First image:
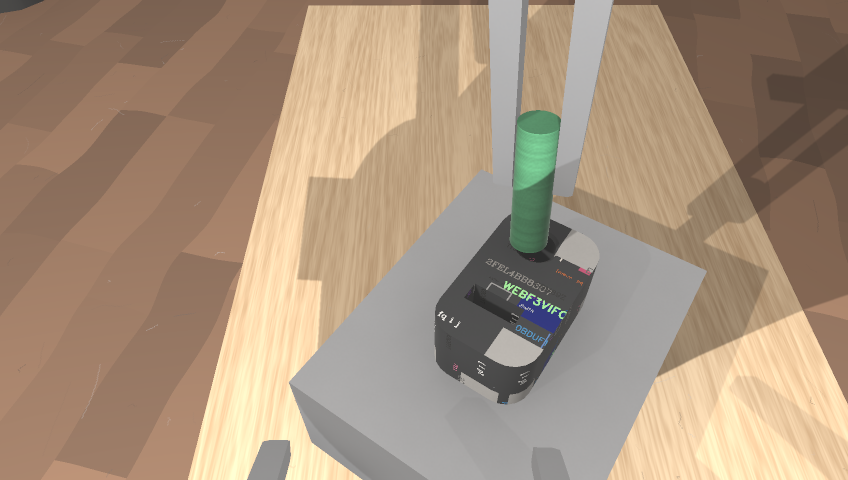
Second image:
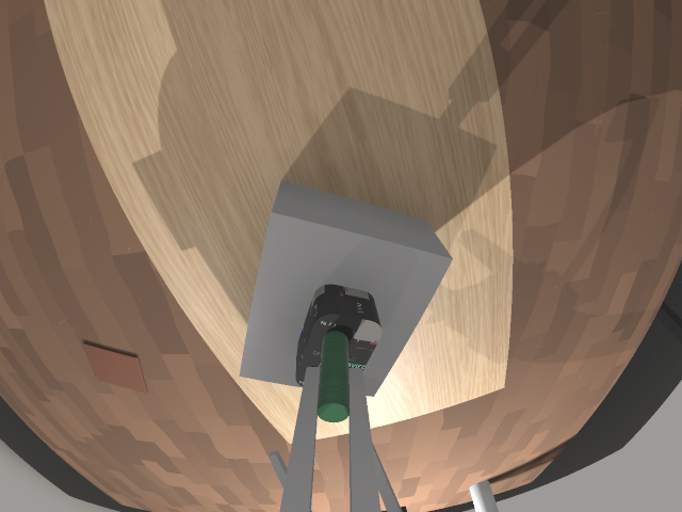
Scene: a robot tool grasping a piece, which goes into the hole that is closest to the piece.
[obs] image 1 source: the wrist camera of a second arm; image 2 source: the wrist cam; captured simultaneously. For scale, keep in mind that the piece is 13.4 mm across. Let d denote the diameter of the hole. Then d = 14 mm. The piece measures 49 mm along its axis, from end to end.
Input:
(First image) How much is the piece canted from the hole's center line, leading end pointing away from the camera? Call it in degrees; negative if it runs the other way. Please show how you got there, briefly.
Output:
If it were straight, the piece would be seen about 41° from end-on
It's seen about 47° from end-on
Its tail end leans 47 - 41 = 6° away from the camera, so its leading end points toward the camera
=> -6
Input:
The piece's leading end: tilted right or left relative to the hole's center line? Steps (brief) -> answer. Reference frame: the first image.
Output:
Leading end at [528, 239]
30 mm back along its center line: [534, 172]
If it were straight, that would be at [540, 179]
The difference has a component of 7.1 px left
At about 3.14 px/mm, that's 7.1 / 3.14 = 2.3 mm
Its tail end leans asin(2.3 / 30) = 4° that way, so its leading end points right
=> Right
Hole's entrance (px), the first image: [537, 245]
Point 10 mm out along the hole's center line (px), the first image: [541, 226]
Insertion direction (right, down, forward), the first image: [0.00, 0.64, 0.76]
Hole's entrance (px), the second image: [341, 336]
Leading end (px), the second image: [335, 341]
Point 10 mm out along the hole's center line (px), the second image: [342, 349]
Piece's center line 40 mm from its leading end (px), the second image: [333, 397]
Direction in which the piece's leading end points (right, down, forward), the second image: [0.00, -0.42, 0.91]
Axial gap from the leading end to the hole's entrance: 2.7 mm
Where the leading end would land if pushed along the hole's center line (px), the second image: [335, 337]
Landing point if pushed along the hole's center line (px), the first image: [527, 244]
